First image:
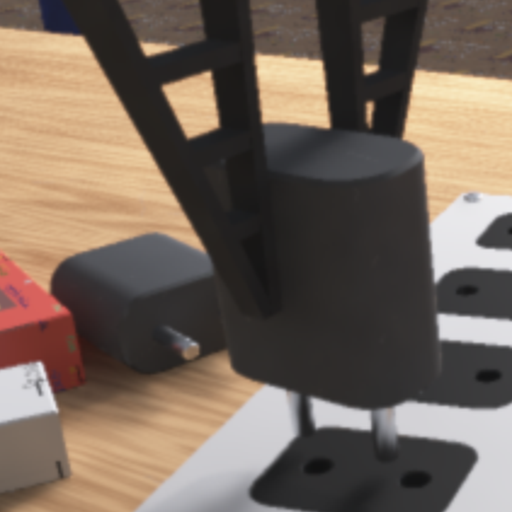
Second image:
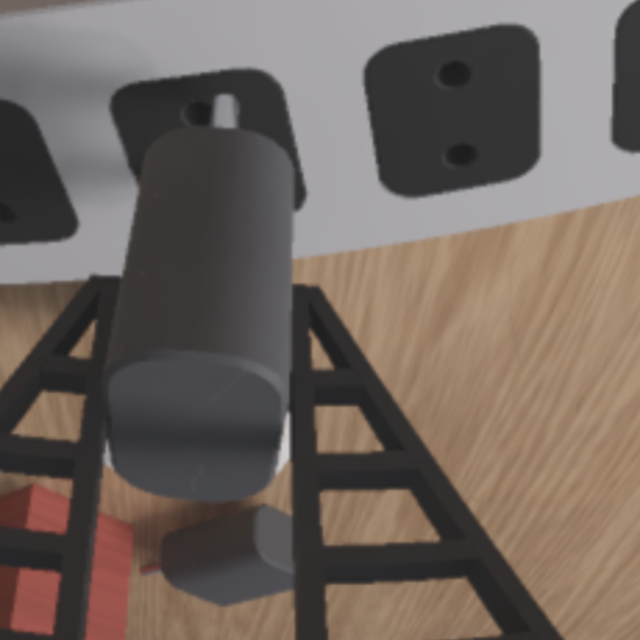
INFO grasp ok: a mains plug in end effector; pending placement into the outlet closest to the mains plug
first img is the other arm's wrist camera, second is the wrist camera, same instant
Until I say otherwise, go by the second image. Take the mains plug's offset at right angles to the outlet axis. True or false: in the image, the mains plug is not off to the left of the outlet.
True
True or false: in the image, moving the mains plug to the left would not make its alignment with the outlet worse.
True
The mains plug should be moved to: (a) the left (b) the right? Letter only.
a
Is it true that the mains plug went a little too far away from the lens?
No
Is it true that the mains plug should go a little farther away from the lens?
Yes
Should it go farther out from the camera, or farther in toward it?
Farther out from the camera, 5.7 mm.
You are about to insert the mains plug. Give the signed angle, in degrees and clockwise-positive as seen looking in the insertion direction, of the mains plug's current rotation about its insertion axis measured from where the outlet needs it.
+14°
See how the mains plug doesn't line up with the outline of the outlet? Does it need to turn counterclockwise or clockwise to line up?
counterclockwise
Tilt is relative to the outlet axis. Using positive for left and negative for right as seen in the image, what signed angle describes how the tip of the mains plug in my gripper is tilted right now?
-3°
